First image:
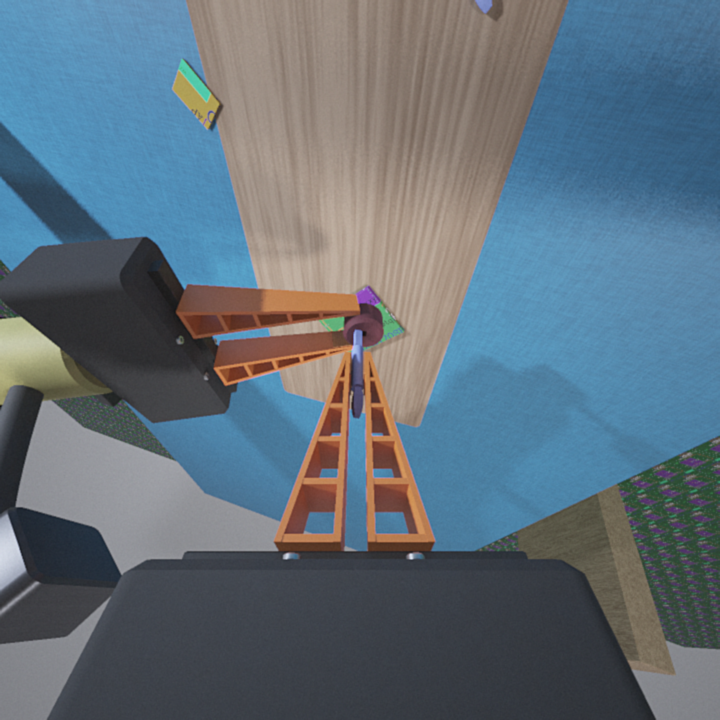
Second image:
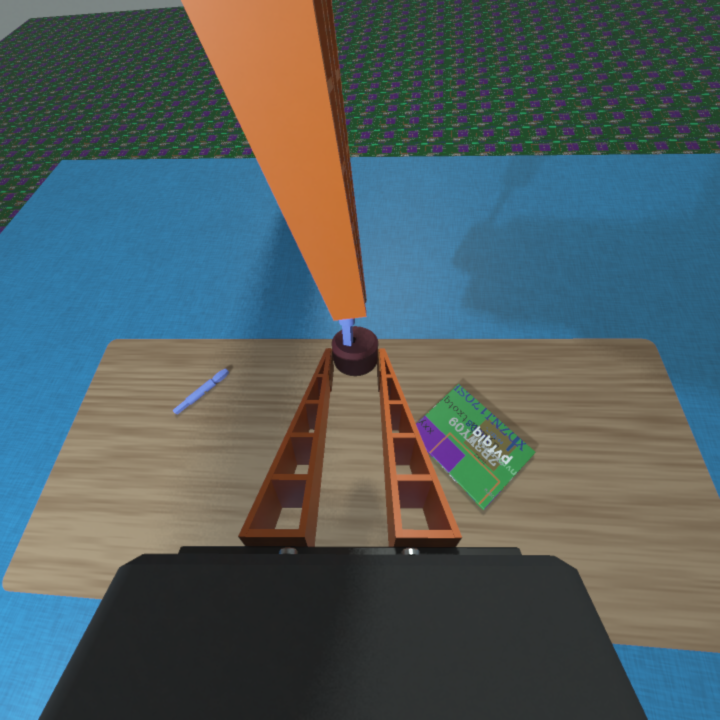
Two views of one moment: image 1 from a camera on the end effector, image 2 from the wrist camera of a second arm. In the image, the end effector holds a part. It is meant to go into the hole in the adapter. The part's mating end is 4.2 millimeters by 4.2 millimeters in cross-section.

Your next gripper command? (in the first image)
Twist the part 4.8° anticlockwise, as seen from its tail end. Shift the part 0.0032 m to the right and 0.0015 m further from the camera. Then slide it straight in.

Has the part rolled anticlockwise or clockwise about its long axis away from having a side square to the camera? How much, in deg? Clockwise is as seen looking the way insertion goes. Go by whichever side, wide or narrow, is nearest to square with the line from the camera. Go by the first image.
Hard to tell from this view: probably between 40.0° clockwise and 9.0° anticlockwise. I'd look again from closer, or from another side.

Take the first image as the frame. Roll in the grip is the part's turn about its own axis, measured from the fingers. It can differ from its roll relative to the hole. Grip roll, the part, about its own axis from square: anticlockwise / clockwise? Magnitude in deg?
Hard to tell from this view: probably between 30.0° clockwise and 5.0° anticlockwise. A closer look or another angle would help.
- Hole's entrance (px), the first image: [363, 333]
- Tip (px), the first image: [357, 332]
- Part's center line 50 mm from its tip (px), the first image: [357, 398]
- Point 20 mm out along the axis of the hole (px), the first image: [363, 356]
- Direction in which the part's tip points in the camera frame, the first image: [0.00, -0.76, 0.65]
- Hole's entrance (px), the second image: [351, 339]
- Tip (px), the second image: [348, 342]
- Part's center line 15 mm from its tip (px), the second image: [347, 321]
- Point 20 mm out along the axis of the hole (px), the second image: [349, 311]
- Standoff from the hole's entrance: 0.0006 m
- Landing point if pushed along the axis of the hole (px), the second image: [348, 343]
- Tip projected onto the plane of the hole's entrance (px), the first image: [357, 331]
